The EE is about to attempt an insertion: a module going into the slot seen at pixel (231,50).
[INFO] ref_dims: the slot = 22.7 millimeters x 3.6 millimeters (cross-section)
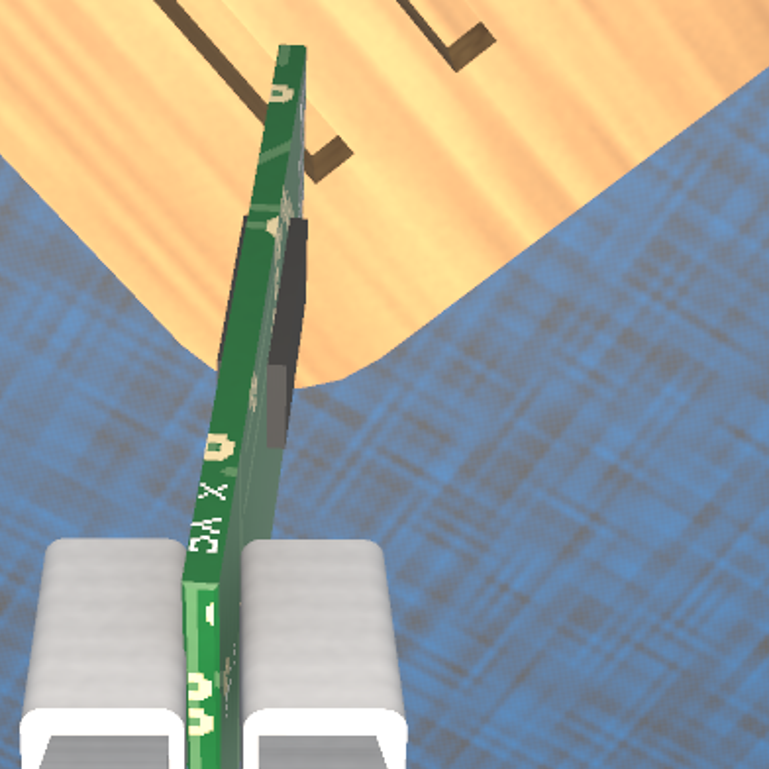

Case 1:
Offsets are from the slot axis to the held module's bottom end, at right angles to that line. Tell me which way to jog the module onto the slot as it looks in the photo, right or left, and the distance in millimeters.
Left, 3.3 millimeters
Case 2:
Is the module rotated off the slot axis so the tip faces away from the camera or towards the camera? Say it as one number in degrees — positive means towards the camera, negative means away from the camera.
13
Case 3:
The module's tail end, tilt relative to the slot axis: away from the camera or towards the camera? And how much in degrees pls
away, 13°
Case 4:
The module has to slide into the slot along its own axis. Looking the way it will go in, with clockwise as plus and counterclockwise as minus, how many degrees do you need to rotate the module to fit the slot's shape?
-41°
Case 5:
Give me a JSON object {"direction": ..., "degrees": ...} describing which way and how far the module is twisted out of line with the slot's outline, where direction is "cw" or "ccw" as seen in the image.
{"direction": "cw", "degrees": 41}
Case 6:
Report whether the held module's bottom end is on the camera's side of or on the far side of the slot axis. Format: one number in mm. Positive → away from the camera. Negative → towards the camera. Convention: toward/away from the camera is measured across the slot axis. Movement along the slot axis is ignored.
3.0
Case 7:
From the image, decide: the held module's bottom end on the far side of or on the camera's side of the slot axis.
far side
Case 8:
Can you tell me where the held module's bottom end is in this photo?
(290, 192)
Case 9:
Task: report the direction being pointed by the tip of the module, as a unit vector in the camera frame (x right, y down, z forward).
[0.11, -0.67, 0.74]
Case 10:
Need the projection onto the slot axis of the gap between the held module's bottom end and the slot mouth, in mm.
19.9 mm
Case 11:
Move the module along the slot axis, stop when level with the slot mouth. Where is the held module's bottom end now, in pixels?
(281, 88)
